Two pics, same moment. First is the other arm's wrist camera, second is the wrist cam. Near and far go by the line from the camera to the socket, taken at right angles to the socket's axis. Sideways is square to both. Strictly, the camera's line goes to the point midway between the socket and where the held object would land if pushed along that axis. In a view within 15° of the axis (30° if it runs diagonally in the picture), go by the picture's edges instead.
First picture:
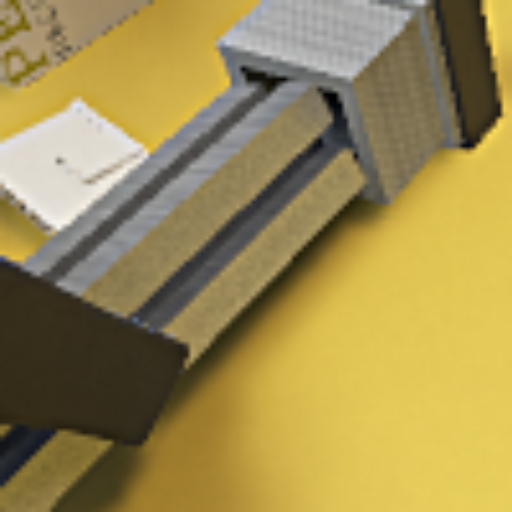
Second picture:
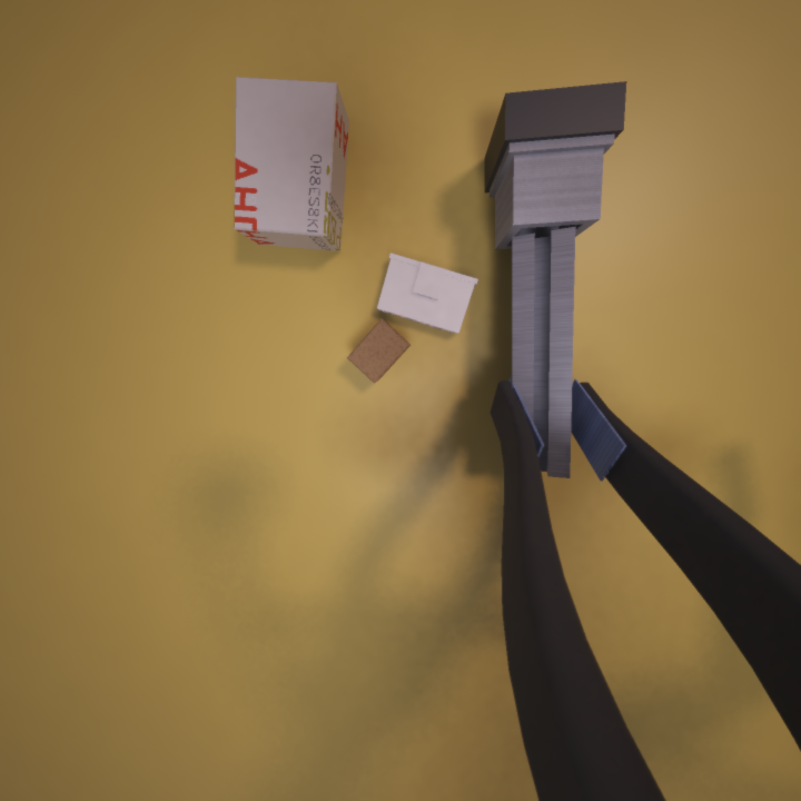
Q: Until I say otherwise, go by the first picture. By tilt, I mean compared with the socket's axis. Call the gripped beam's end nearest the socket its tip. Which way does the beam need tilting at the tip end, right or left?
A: Left

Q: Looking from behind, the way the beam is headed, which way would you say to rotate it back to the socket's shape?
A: Clockwise.

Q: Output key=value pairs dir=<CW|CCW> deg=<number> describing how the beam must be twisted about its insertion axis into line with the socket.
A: dir=CW deg=16

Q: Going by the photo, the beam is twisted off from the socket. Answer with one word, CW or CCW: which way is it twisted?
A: CCW

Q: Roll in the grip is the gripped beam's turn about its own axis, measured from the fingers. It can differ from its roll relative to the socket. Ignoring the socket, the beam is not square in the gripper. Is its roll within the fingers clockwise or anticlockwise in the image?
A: Anticlockwise

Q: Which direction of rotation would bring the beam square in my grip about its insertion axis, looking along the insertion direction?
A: Clockwise

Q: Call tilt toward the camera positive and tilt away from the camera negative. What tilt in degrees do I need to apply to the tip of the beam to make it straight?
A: +2°

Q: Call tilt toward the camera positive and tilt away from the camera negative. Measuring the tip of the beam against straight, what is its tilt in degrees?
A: -2°

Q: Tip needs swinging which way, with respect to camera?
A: Toward the camera.
